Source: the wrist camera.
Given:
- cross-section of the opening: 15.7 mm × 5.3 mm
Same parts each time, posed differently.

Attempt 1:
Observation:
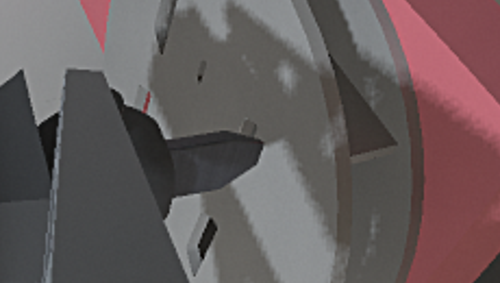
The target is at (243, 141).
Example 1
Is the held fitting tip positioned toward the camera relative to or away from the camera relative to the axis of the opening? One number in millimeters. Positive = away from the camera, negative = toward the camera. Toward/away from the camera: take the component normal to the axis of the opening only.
-31.4

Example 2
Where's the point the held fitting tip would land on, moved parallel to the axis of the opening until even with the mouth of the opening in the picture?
(318, 138)

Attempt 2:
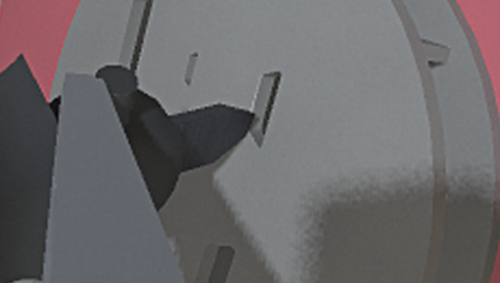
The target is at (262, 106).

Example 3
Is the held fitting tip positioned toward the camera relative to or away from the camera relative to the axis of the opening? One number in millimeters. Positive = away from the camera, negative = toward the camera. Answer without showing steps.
2.7

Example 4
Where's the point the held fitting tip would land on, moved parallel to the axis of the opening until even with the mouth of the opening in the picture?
(252, 122)

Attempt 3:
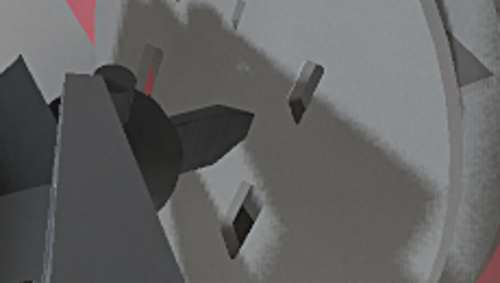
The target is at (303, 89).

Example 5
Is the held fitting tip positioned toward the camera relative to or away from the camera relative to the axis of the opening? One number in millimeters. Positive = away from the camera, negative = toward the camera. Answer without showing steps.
5.6

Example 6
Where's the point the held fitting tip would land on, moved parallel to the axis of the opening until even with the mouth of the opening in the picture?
(291, 111)

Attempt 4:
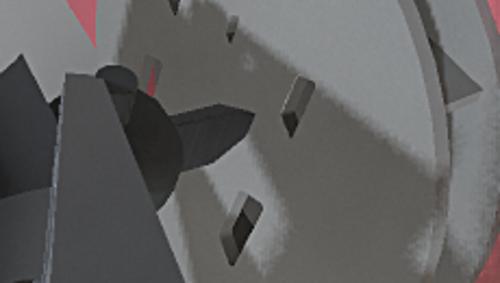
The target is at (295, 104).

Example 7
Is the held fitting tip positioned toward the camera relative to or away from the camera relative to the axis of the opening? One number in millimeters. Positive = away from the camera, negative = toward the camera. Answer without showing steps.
1.6

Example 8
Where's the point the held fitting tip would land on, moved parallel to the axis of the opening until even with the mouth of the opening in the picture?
(292, 109)

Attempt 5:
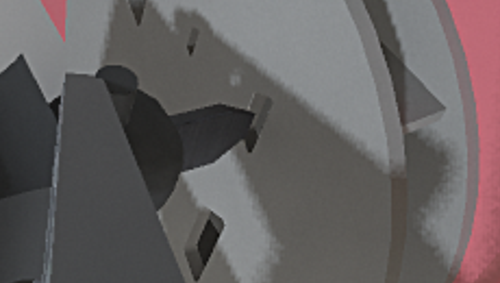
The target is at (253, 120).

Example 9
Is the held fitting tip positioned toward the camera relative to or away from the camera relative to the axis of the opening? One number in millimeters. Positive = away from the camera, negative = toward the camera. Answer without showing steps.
0.0

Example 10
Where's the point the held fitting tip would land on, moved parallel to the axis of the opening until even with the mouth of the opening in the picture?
(253, 120)

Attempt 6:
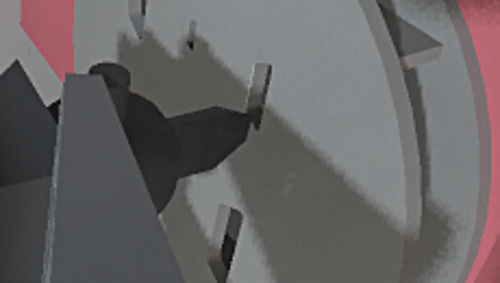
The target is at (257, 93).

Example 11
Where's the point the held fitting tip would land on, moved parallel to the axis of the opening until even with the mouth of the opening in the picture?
(259, 121)

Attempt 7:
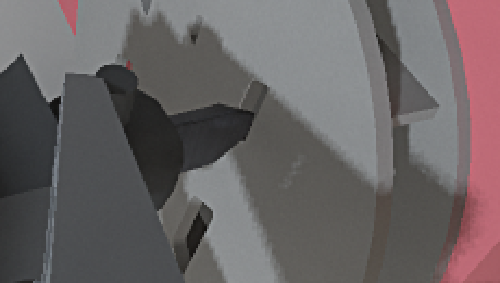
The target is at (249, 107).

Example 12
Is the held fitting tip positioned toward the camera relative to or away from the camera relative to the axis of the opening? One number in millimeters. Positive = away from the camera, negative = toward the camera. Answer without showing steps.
-0.9

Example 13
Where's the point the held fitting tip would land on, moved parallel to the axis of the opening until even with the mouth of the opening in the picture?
(253, 121)
